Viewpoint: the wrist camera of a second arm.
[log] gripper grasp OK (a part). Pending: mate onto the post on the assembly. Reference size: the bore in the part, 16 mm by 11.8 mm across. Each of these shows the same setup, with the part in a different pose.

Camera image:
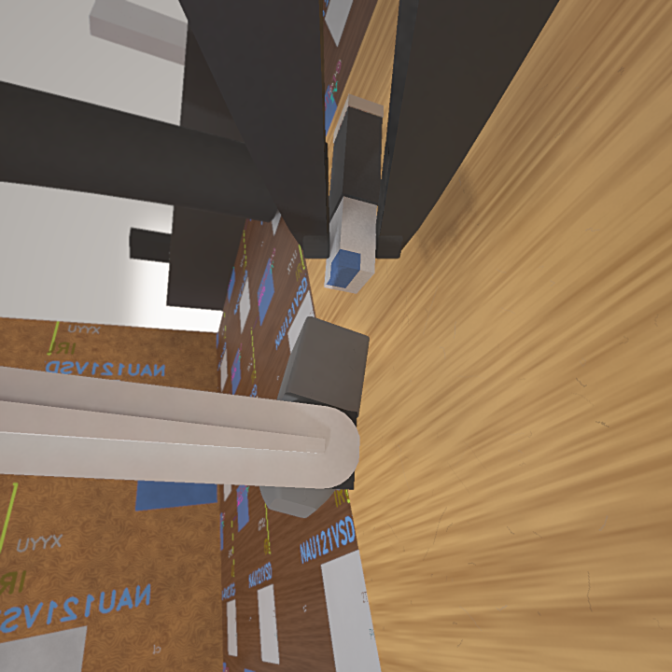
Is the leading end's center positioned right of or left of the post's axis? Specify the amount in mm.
left, 5.0 mm
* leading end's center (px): (327,347)
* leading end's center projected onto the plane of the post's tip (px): (332,277)
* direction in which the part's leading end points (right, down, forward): [0.16, -0.77, 0.62]
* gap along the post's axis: 23.4 mm

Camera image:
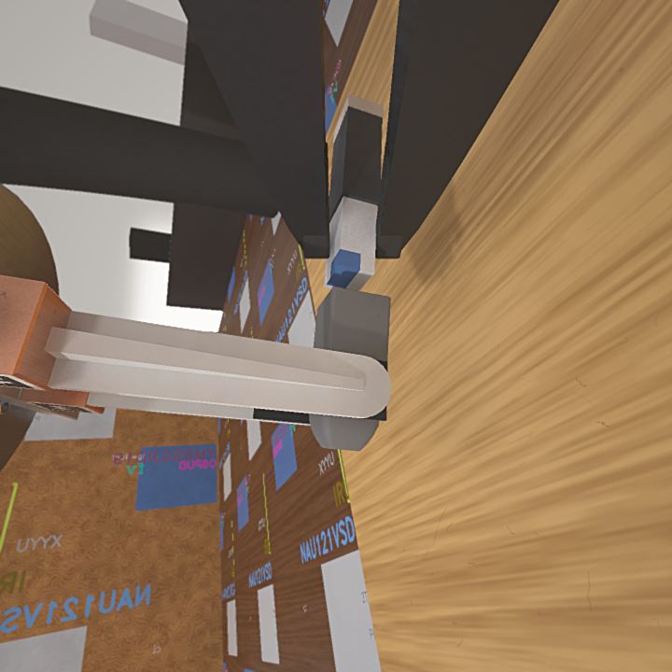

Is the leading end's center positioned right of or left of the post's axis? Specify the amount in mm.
right, 1.6 mm
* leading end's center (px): (351,303)
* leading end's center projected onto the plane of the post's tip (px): (352,286)
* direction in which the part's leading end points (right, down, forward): [0.08, -0.96, 0.26]
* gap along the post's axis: 5.9 mm

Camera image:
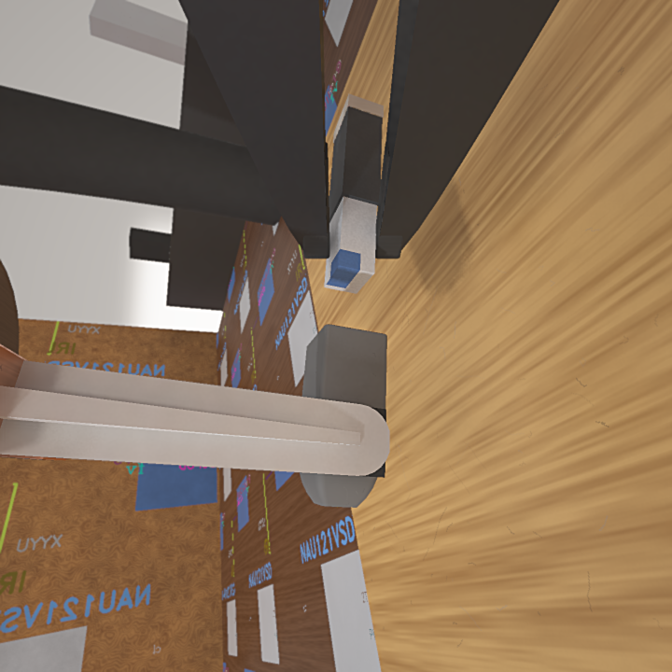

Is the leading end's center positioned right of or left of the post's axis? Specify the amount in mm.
0.0 mm
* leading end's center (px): (344,340)
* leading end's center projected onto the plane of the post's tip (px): (348,280)
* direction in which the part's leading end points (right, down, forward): [0.06, -0.94, 0.34]
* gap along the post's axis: 20.3 mm

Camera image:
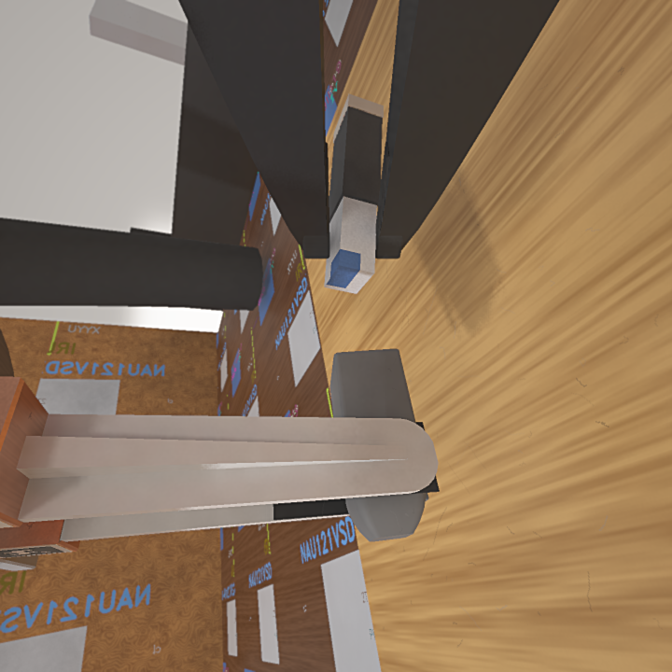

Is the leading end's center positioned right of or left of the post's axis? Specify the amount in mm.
right, 5.7 mm
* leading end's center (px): (362,369)
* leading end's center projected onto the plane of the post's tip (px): (365,285)
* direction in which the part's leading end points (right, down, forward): [-0.11, -0.84, 0.53]
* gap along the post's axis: 28.0 mm

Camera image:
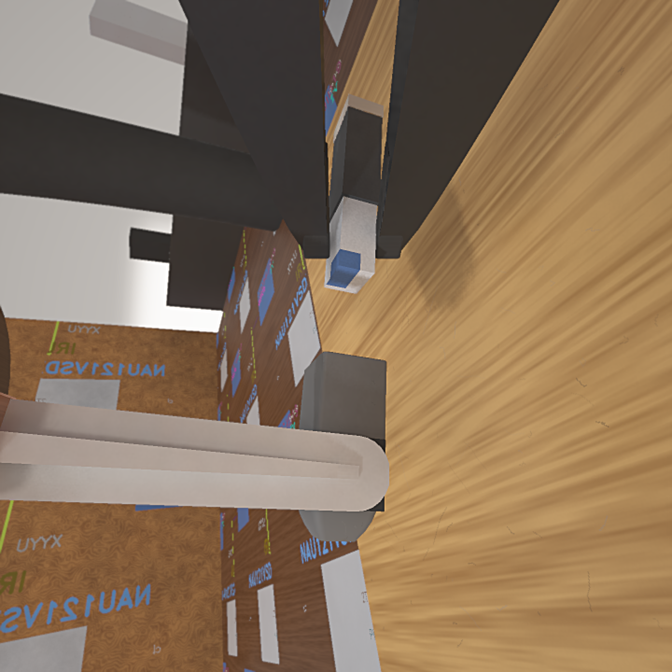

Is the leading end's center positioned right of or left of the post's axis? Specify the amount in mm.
0.0 mm
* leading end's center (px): (343,365)
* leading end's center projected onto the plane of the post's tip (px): (348,280)
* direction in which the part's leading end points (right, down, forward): [0.06, -0.94, 0.34]
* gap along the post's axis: 28.0 mm

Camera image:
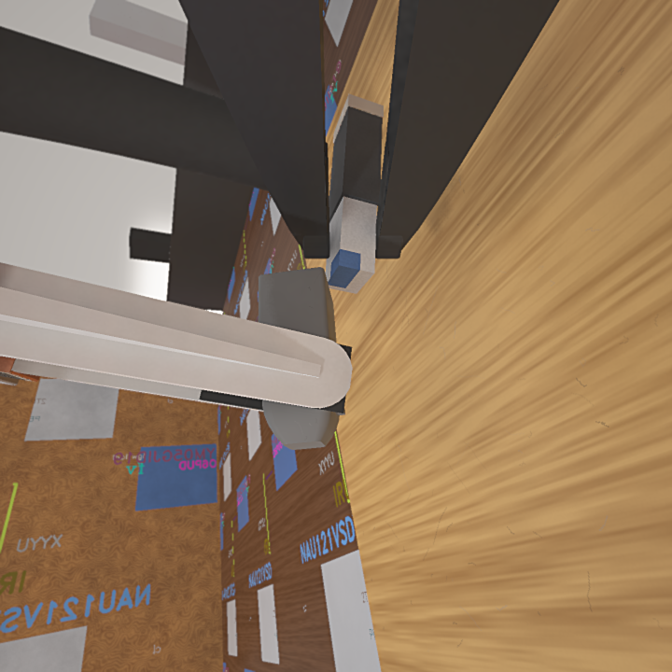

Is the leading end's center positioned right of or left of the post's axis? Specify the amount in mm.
left, 15.0 mm
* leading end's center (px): (298,290)
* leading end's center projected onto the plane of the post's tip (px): (300,270)
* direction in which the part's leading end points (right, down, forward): [-0.07, -0.91, 0.40]
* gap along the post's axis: 7.0 mm

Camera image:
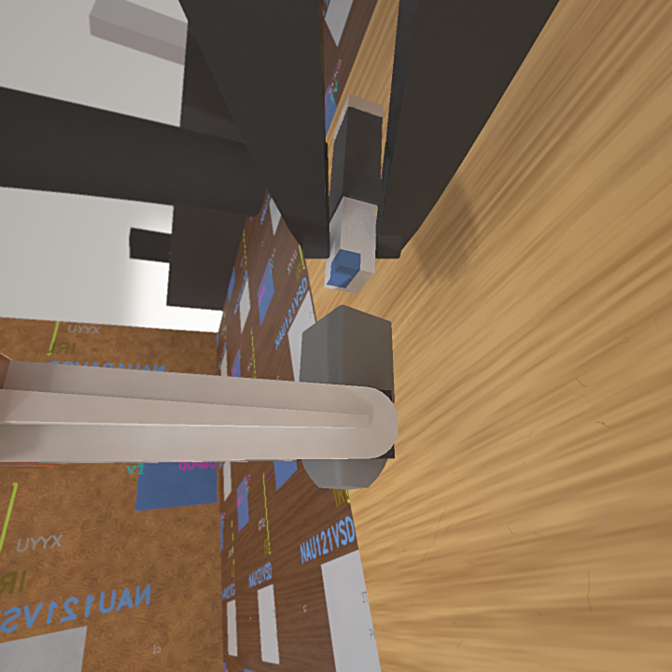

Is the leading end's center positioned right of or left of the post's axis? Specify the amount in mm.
0.0 mm
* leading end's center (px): (345,327)
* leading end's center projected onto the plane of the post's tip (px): (348,280)
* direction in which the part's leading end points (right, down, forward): [0.02, -0.90, 0.43]
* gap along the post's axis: 16.1 mm

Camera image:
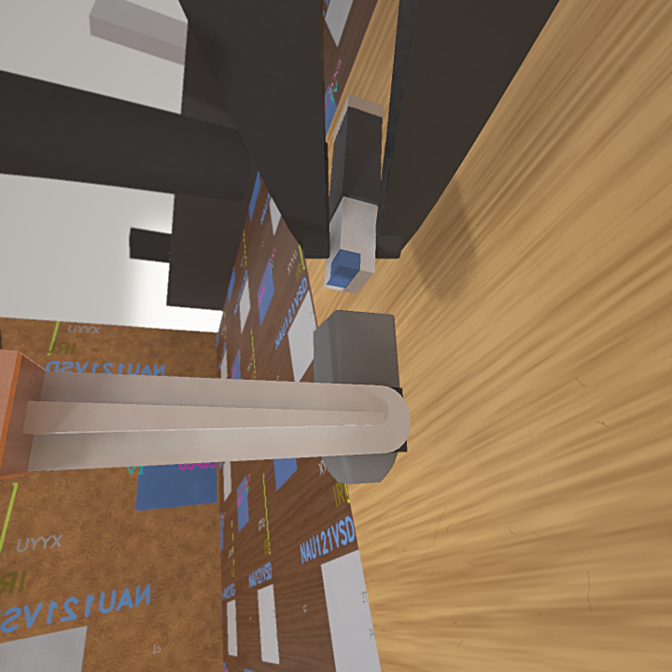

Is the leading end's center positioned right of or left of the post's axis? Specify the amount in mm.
right, 1.8 mm
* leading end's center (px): (351,323)
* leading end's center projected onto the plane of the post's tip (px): (353,281)
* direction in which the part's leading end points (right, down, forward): [-0.03, -0.96, 0.28]
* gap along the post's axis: 14.6 mm
